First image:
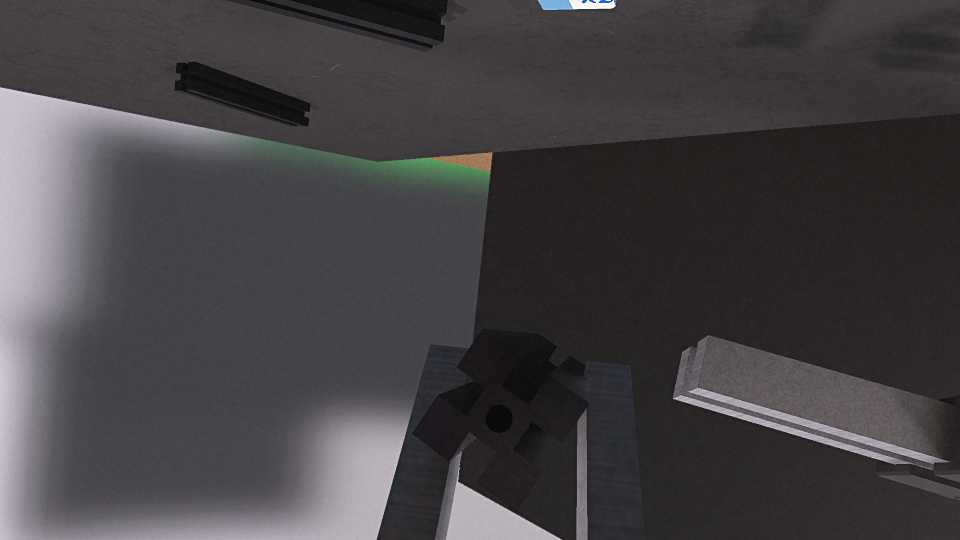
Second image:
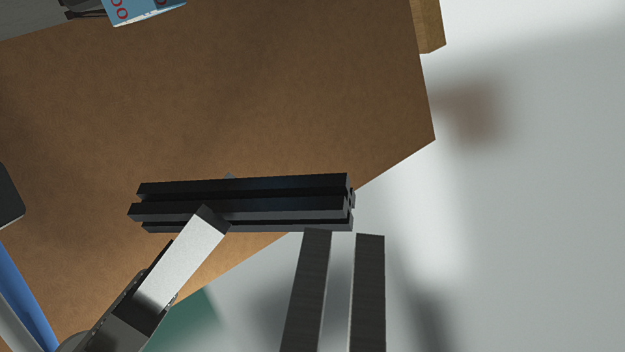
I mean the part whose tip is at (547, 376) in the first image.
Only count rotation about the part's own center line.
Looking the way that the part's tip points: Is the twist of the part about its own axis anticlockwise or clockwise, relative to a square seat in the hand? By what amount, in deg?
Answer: Clockwise, 29°
